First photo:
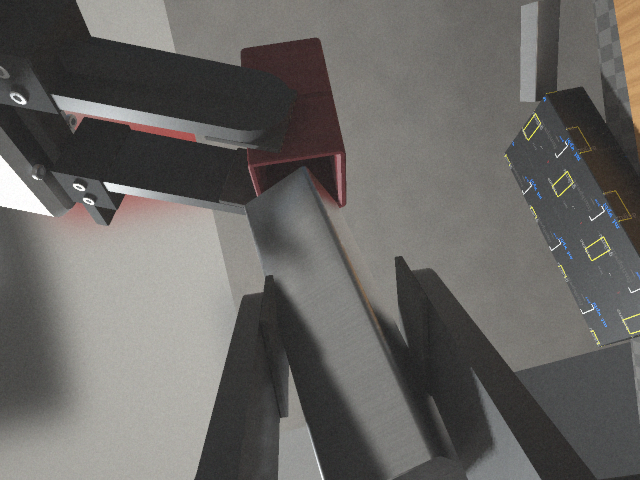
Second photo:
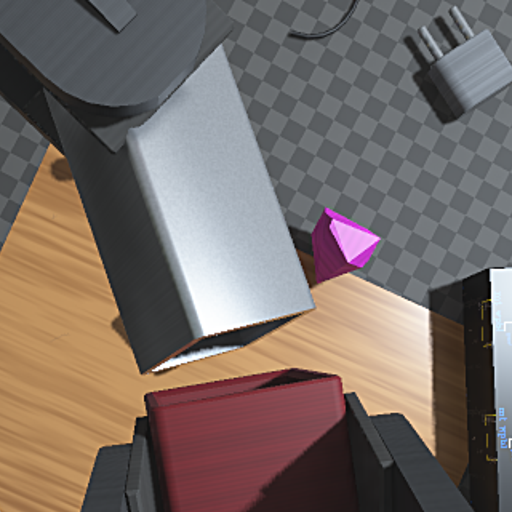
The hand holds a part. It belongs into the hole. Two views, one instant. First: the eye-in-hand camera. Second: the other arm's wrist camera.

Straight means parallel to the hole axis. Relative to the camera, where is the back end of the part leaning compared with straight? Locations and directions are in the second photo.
Away from the camera
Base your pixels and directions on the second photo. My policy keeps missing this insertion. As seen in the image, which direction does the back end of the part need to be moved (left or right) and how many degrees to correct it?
Right, 10 degrees
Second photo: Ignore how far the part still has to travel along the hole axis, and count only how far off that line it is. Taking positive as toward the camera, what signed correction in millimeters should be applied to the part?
-3.1 mm
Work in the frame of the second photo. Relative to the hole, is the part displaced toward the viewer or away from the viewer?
Toward the viewer
